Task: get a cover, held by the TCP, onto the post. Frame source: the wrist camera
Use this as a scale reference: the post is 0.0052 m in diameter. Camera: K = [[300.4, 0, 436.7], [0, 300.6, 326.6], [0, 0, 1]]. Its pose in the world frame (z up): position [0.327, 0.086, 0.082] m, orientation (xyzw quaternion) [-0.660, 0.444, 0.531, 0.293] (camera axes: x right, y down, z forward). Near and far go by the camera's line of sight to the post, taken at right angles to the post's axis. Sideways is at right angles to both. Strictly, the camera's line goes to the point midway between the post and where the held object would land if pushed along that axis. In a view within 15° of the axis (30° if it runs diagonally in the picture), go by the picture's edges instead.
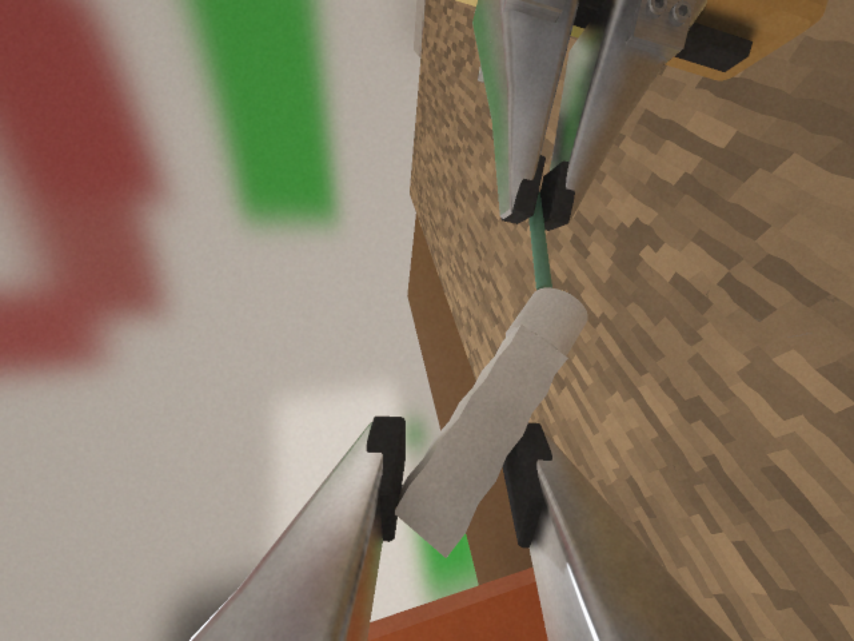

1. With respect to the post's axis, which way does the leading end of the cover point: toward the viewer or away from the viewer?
Away
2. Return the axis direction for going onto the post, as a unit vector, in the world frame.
[0.64, 0.73, -0.22]
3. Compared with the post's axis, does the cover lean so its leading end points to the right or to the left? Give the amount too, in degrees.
Right, 31°
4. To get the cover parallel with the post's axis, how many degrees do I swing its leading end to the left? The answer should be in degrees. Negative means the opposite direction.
31
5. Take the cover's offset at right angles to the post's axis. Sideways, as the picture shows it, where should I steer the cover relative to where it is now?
Further left
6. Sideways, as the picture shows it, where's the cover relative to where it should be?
Too far right
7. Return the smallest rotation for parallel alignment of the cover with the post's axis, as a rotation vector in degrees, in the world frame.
[26, -21, 6]
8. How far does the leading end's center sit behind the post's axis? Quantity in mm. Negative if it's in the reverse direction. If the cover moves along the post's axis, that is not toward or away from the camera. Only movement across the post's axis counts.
-7
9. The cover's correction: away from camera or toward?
Away from the camera.
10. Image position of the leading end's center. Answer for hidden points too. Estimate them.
(558, 308)
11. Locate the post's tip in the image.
(544, 289)
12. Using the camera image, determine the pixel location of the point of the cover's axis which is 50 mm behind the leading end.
(462, 456)
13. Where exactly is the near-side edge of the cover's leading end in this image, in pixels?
(560, 289)
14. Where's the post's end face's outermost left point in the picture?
(536, 290)
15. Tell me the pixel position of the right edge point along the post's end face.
(552, 288)
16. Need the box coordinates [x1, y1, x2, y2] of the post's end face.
[536, 285, 552, 293]
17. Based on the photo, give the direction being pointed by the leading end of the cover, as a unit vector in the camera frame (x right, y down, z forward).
[0.60, -0.73, 0.34]
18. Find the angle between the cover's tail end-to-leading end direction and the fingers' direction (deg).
50°
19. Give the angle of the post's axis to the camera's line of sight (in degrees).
60°
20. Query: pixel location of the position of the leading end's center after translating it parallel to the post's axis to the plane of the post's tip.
(554, 275)
